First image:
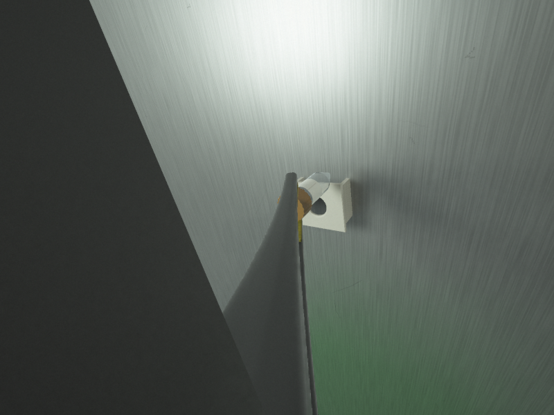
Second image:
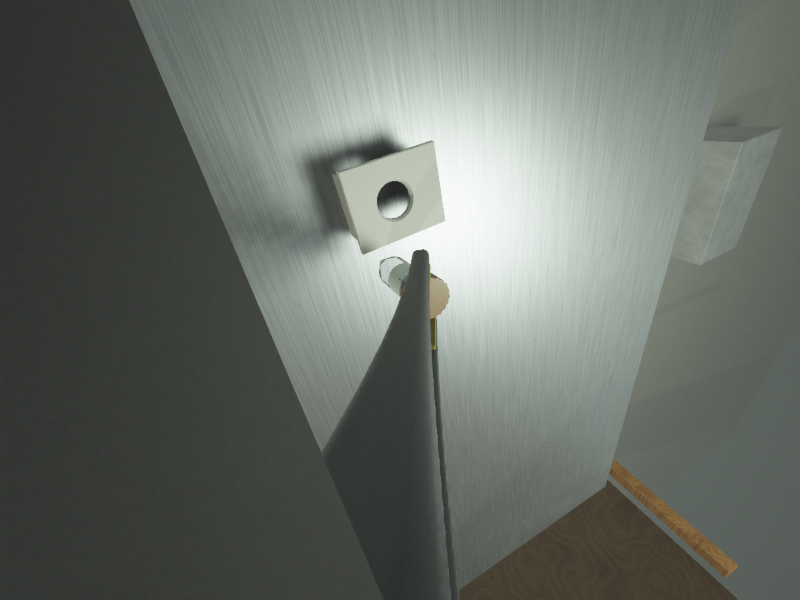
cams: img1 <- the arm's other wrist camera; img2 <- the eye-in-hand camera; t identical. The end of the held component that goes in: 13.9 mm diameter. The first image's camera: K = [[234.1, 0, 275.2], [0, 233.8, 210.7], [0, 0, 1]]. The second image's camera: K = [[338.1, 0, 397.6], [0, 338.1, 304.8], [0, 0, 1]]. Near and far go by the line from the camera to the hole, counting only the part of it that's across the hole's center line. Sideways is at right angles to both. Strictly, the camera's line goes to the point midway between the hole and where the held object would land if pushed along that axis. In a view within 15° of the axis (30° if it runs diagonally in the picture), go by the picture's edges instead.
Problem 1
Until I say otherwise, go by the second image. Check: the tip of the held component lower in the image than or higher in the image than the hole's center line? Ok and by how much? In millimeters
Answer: Lower, 28.7 mm

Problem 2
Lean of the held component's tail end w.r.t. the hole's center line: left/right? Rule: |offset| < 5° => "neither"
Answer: neither

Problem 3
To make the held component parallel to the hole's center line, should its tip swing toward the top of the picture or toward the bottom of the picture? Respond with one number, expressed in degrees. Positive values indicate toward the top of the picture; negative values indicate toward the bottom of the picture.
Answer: 2

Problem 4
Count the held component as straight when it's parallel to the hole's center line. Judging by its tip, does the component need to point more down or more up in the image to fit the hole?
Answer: up
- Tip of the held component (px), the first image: (328,174)
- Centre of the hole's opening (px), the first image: (315,206)
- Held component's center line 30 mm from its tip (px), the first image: (305,194)
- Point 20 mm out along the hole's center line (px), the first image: (302,219)
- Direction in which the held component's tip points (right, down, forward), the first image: [0.59, -0.49, 0.65]
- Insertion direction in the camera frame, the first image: [0.59, -0.46, 0.67]
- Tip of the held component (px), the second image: (382,262)
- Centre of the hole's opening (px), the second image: (394,200)
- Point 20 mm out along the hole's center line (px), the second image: (415,209)
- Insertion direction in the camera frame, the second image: [-0.42, -0.43, 0.80]
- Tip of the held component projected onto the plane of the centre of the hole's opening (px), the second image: (381,262)
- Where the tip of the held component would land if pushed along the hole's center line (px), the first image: (328,174)
